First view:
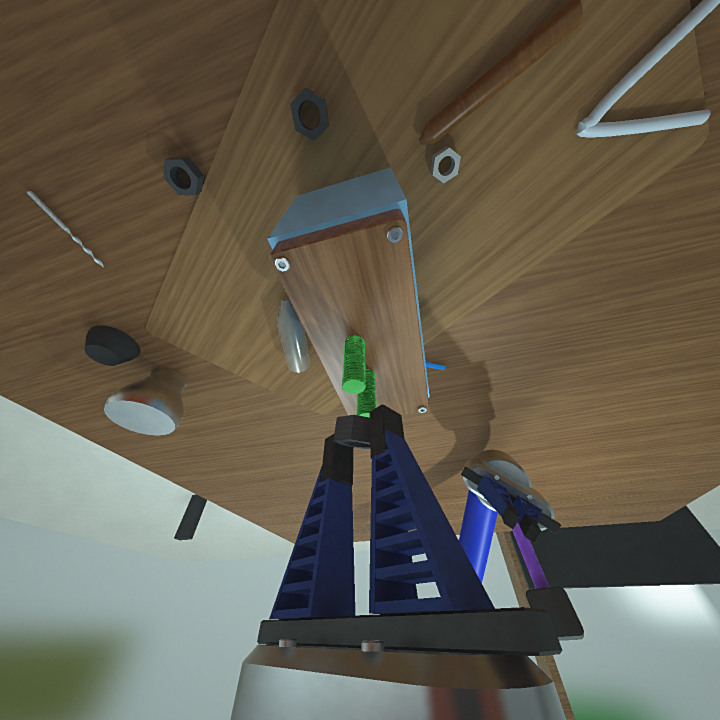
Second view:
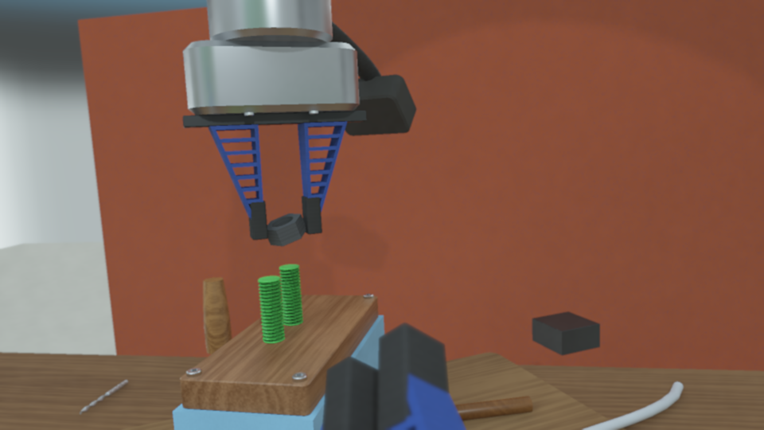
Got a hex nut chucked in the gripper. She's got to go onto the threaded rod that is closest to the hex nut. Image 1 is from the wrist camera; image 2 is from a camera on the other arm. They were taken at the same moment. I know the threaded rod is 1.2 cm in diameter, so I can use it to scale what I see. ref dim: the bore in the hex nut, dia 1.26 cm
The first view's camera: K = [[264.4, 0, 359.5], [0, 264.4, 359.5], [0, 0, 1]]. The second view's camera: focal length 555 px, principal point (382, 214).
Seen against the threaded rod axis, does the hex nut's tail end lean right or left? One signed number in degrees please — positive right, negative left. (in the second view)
-17
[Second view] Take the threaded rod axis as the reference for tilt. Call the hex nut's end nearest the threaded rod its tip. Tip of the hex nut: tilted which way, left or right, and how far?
17° to the right
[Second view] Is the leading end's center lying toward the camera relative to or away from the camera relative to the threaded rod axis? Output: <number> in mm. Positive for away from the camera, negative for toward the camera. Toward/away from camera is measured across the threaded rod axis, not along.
-4.5
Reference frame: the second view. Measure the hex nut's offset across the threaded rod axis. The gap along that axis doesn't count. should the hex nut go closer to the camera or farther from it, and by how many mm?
farther from the camera, 4.5 mm
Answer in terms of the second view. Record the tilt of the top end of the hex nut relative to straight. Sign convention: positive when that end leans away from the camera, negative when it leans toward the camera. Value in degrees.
-12°
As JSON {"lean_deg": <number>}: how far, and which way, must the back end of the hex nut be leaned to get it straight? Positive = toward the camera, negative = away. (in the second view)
{"lean_deg": -12}
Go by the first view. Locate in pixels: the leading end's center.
(360, 421)
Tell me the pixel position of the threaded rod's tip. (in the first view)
(353, 387)
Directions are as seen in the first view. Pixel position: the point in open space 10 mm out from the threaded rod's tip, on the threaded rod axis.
(353, 403)
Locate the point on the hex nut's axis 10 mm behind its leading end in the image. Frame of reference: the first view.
(358, 444)
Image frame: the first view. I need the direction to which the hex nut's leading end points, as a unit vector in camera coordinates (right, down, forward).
[0.12, -0.89, 0.44]
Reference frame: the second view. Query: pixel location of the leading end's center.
(289, 237)
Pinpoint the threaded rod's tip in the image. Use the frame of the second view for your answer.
(289, 266)
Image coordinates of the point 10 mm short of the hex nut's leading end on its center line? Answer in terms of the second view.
(282, 222)
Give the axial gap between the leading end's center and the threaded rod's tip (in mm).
17.5 mm
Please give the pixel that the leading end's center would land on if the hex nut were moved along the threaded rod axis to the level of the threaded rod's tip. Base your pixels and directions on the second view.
(291, 267)
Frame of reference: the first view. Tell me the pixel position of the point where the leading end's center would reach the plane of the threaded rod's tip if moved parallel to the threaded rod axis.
(360, 391)
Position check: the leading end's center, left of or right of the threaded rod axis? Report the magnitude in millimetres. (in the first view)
Right, 3.6 mm
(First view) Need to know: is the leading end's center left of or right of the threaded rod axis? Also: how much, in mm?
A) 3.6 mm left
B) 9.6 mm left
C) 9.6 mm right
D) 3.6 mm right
D
